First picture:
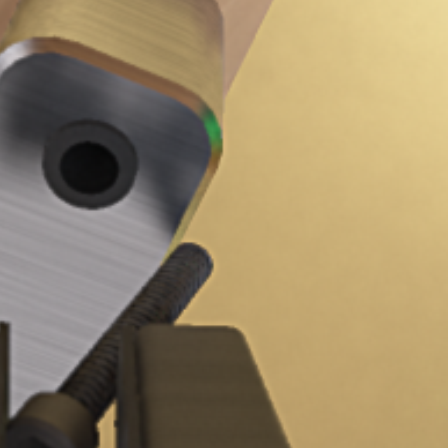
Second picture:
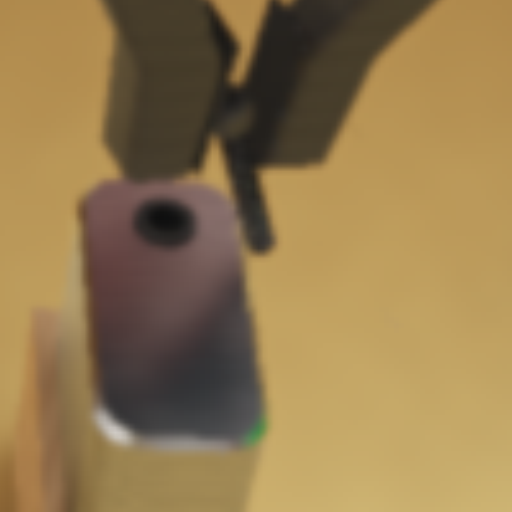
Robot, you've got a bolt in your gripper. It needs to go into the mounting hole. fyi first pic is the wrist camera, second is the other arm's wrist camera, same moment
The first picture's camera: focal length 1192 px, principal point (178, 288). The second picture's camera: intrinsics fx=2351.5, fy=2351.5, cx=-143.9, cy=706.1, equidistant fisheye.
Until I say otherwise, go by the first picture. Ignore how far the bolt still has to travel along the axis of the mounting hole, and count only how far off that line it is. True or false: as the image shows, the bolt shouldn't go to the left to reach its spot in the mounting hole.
False
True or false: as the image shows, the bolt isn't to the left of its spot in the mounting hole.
True
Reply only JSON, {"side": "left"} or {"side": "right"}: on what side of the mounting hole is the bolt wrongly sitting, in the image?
{"side": "right"}
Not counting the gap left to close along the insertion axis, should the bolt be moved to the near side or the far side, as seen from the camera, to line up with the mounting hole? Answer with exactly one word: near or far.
near
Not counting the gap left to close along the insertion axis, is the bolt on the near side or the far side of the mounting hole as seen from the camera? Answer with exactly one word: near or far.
far
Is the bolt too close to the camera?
No.
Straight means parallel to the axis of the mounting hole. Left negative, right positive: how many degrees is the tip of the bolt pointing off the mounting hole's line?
21°
